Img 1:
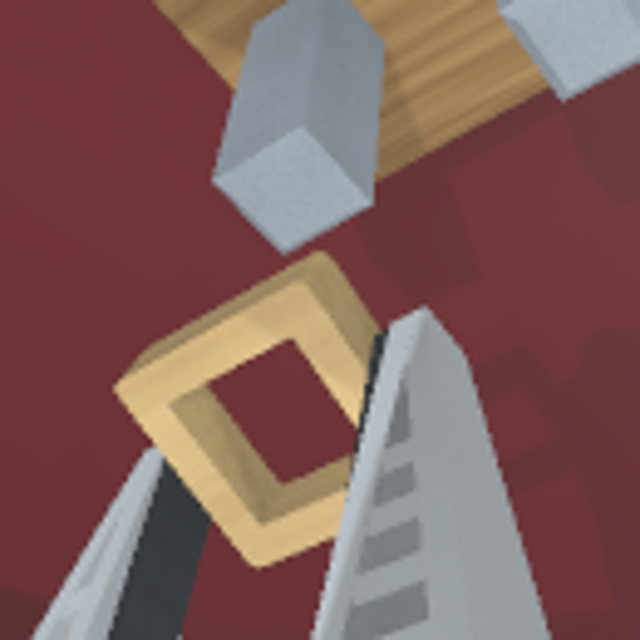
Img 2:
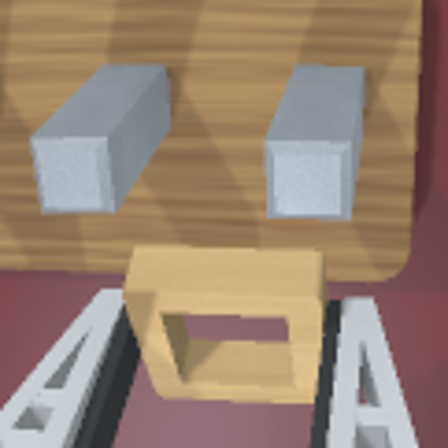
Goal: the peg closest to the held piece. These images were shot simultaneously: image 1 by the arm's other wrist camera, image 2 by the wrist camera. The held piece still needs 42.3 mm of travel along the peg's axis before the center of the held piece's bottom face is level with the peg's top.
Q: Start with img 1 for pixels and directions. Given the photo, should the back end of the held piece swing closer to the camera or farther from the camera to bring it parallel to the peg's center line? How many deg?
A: 14° farther
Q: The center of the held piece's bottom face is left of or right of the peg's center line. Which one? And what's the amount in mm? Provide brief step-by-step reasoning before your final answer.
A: Leading end at (297, 398), peg at (291, 201)
Gap along the axis ≈ 42.3 mm
Pushed straight on, it lands at (323, 178)
Its miss has a component of 28.5 px right
Scale that way ≈ 7.05 px/mm
Offset = 28.5 / 7.05 = 4.0 mm
So: 4.0 mm right
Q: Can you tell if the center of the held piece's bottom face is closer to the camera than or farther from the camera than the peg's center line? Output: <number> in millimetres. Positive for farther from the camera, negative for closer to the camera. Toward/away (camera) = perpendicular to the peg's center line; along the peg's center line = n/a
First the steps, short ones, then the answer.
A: Img 1: leading end at (297, 398), peg at (291, 201)
Img 2: leading end at (237, 306), peg at (307, 185)
Let g be the gap along the axis, d the offset away from img 1's camera, and s the offset to the right in img 1
s ≈ 4.0 mm
In img 1 it looks 21.9 mm out along the axis: 0.61 g + 0.79 d - 0.02 s = 21.9
In img 2 it looks 20.2 mm out along the axis: 0.44 g - 0.77 d - 0.46 s = 20.2
Solving: g = 42.0 mm, d = -4.6 mm
So: -4.6
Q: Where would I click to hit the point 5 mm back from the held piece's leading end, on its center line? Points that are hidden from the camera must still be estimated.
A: (284, 421)
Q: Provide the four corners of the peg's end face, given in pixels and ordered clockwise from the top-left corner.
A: (229, 192), (298, 150), (352, 210), (284, 249)
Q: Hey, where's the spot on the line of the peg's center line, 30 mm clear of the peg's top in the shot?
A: (269, 347)
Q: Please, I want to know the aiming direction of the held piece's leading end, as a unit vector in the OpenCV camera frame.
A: [0.12, -0.47, 0.87]
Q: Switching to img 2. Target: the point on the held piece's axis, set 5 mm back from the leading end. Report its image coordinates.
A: (233, 333)
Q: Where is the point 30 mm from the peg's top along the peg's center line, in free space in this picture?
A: (287, 264)
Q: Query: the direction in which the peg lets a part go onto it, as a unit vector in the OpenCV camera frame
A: [0.00, -0.53, 0.85]
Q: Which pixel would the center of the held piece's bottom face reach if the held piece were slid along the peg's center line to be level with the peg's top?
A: (275, 186)
